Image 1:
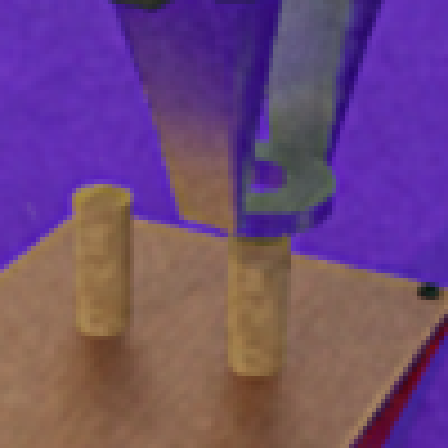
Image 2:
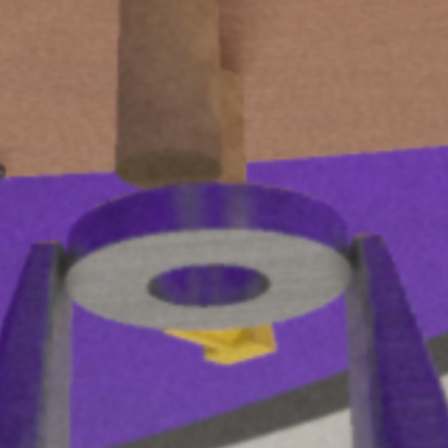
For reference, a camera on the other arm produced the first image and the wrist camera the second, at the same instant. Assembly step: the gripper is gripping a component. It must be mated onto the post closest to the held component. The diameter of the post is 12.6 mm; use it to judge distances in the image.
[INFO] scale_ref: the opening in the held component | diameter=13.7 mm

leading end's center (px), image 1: x=252, y=199
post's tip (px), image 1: x=260, y=231
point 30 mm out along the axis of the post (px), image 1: x=265, y=92
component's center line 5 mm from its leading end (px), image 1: x=255, y=176
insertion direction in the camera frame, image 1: [0.01, 0.90, 0.44]
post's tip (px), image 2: x=168, y=171
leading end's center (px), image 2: x=207, y=242
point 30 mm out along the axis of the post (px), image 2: x=169, y=428
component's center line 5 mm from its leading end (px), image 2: x=208, y=283
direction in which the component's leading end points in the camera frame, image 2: [0.00, -0.81, 0.59]
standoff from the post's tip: 9.0 mm
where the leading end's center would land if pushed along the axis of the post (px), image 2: x=205, y=168
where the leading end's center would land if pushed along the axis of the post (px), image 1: x=251, y=240
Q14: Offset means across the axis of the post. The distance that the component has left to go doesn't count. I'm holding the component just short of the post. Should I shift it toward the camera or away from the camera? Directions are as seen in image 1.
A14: I should shift it away from the camera.
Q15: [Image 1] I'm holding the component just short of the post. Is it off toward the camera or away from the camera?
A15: It's off toward the camera.
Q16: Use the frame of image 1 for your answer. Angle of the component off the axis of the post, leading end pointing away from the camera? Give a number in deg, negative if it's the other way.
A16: 3
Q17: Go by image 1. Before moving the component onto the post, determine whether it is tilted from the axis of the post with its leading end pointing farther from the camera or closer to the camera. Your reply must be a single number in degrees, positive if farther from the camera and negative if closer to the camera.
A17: 3
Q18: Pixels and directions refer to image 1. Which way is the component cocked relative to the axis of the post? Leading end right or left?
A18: left
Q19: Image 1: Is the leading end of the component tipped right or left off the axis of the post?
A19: left
